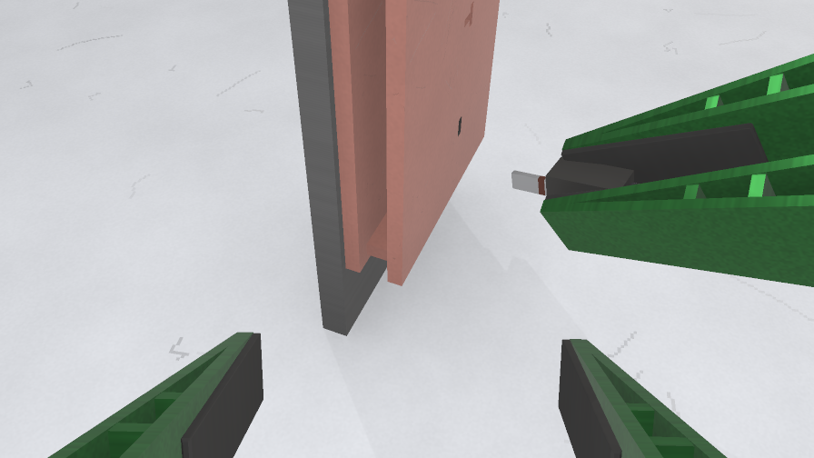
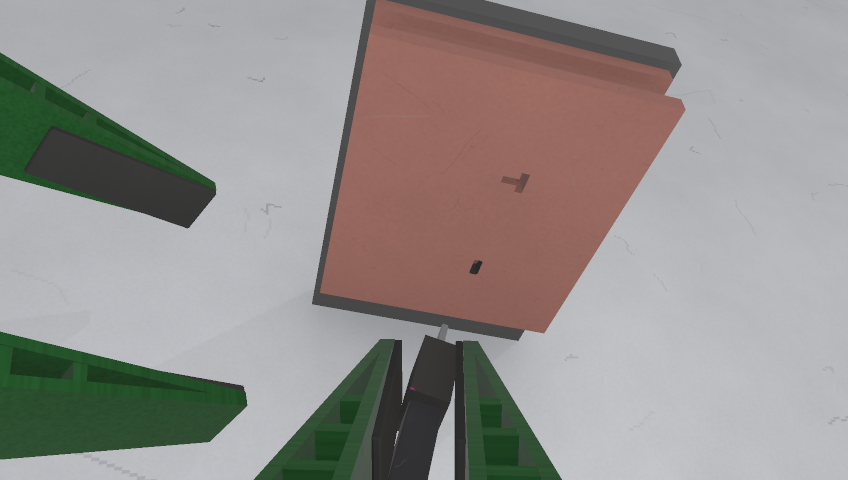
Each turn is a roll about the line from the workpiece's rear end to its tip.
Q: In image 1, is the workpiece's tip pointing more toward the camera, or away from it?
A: Away
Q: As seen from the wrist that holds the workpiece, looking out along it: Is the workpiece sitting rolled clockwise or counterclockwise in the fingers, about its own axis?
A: Clockwise
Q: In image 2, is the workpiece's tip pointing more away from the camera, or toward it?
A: Away
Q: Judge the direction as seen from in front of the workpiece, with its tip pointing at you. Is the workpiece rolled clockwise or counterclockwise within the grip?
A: Counterclockwise
